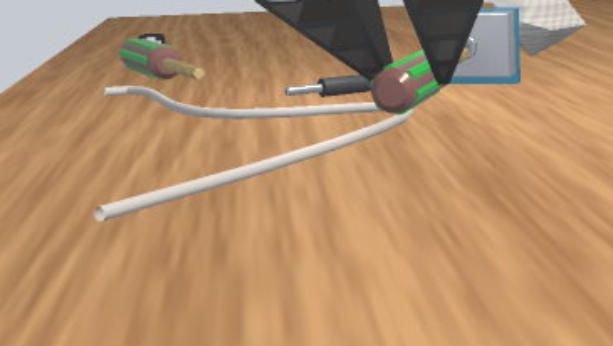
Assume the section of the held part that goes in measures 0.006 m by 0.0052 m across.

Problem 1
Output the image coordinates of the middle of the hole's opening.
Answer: [464, 47]
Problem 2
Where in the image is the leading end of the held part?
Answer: [464, 53]
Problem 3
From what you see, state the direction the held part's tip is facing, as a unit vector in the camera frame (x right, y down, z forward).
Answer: [0.15, -0.14, 0.98]
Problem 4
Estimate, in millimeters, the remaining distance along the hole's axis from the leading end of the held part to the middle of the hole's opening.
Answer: Can't tell exactly from nearly end-on: about 0 to 21 mm. A look from the side would help.
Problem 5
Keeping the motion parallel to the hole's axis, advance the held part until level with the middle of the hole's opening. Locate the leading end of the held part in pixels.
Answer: [464, 53]
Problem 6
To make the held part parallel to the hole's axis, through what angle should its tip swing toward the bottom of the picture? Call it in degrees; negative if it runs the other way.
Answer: 0
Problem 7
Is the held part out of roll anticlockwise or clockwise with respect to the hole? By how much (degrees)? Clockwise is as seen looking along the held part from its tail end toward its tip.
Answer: Hard to tell from this view: probably between 3 degrees clockwise and 29 degrees anticlockwise. A closer look or another angle would help.
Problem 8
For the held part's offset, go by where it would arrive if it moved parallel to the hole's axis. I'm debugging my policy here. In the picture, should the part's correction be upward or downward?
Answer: Upward
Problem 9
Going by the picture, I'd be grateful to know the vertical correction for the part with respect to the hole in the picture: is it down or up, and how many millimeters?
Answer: Up, 2.5 mm
